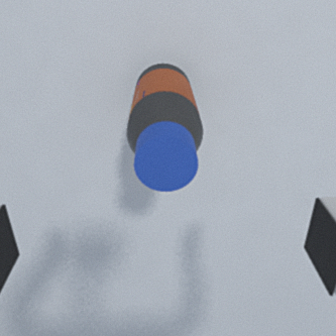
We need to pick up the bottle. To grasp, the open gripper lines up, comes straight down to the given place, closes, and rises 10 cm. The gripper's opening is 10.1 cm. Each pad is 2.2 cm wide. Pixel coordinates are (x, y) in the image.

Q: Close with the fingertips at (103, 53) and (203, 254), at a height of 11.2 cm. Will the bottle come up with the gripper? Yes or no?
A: No
